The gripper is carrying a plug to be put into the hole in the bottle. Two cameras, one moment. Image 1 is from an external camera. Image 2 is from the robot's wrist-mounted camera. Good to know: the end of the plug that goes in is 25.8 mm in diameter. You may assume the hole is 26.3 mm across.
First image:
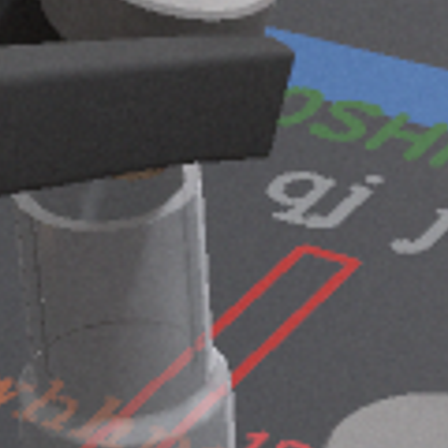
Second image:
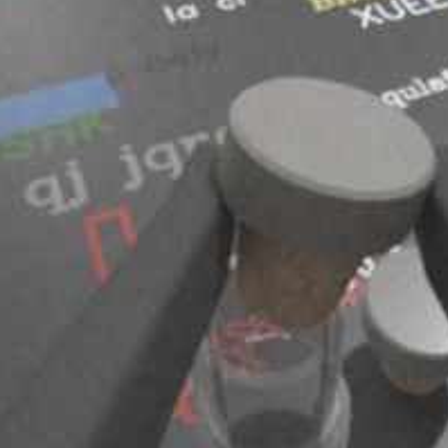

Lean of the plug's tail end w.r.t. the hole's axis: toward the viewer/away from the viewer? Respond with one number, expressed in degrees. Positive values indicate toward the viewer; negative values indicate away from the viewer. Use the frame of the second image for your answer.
-13

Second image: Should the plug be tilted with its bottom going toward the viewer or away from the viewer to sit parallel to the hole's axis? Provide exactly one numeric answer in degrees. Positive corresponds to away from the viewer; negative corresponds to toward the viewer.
13

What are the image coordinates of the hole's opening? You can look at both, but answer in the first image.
(105, 179)

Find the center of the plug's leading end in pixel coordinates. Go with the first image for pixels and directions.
(111, 142)

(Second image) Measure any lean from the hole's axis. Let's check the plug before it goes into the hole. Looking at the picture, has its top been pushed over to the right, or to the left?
Right

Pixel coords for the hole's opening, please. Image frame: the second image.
(267, 311)

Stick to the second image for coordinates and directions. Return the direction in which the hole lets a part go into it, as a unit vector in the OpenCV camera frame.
[0.00, 0.73, 0.69]

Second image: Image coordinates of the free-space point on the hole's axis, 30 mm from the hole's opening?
(262, 219)

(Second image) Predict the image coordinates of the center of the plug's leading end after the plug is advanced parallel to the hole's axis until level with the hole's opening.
(286, 314)

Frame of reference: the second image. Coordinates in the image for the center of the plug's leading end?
(286, 289)

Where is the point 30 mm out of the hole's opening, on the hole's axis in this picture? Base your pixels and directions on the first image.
(91, 19)

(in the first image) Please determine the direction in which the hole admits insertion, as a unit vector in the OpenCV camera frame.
[0.08, 0.81, 0.58]

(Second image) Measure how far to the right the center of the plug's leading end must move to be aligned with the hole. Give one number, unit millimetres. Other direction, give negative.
-4

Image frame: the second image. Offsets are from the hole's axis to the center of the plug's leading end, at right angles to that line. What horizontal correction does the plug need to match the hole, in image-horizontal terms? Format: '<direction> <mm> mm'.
left 4 mm

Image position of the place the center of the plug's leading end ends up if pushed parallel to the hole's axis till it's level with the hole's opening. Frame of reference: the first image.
(115, 190)

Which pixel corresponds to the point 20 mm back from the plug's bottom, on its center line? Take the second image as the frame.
(310, 209)

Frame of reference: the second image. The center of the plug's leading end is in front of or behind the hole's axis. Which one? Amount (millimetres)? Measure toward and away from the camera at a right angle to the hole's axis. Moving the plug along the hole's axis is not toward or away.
1 mm in front

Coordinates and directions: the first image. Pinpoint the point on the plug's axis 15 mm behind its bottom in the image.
(134, 67)

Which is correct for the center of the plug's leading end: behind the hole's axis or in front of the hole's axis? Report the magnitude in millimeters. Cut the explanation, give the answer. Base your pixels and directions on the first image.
4 mm in front
